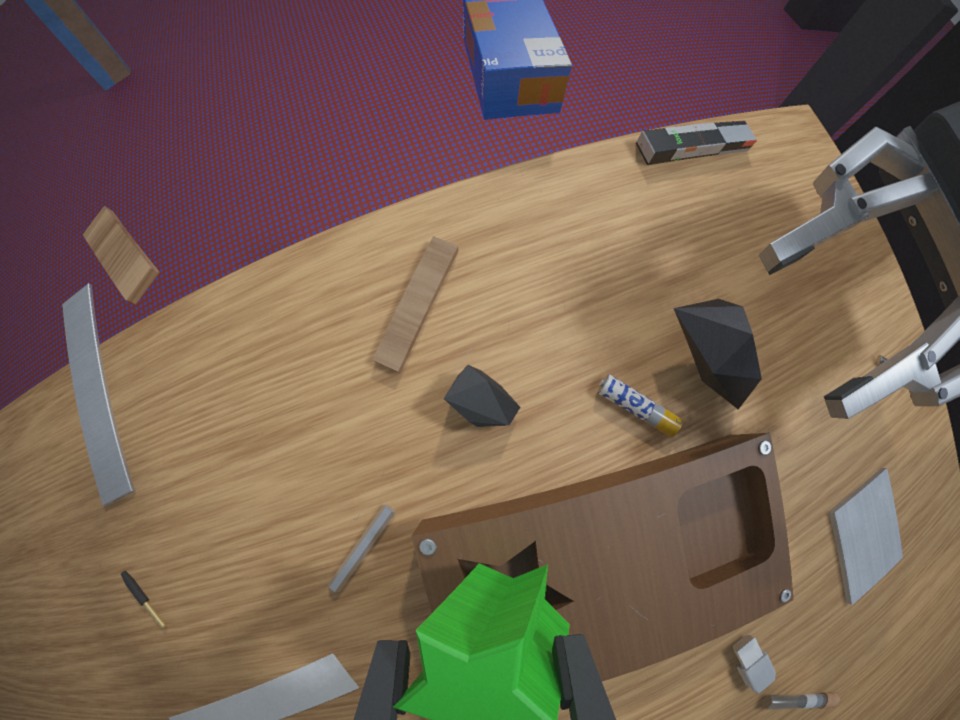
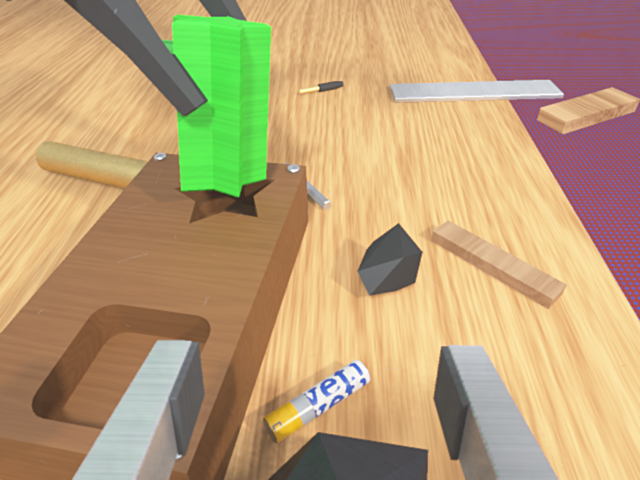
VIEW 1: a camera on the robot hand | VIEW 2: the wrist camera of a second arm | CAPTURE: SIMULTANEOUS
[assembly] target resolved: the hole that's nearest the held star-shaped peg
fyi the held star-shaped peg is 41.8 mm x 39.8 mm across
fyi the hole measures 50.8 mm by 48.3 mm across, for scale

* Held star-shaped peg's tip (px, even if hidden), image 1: (514, 606)
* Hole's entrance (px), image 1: (508, 599)
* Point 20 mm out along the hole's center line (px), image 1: (512, 617)
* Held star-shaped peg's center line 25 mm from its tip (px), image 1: (502, 631)
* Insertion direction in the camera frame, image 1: [-0.01, 0.17, 0.99]
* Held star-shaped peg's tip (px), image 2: (220, 181)
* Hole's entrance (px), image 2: (224, 193)
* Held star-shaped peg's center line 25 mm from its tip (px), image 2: (219, 129)
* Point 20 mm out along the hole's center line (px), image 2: (218, 158)
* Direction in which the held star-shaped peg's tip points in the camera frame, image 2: [-0.09, 0.87, 0.48]
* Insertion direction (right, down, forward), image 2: [0.02, 0.76, 0.65]
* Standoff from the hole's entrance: 8 mm
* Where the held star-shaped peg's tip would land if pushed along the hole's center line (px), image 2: (222, 195)
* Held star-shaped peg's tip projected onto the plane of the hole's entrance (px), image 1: (512, 599)
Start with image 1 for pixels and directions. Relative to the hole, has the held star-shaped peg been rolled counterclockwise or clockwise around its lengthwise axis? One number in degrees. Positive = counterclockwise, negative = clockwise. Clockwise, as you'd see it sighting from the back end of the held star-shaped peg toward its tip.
-11.5
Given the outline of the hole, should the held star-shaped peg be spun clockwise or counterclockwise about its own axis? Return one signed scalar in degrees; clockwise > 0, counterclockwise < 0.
-11.5
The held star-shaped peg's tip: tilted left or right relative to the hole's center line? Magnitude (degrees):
13.0 degrees right
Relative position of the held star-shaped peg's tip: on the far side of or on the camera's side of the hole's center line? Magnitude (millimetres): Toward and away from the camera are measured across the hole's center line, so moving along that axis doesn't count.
1 mm to the far side
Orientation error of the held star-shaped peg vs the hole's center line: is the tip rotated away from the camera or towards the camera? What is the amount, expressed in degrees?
3.5 degrees away
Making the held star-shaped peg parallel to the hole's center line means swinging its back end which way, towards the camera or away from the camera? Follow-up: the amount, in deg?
3.5 degrees away
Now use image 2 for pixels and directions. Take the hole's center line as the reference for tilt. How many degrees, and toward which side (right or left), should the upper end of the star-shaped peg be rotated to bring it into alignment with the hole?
8.7° to the left
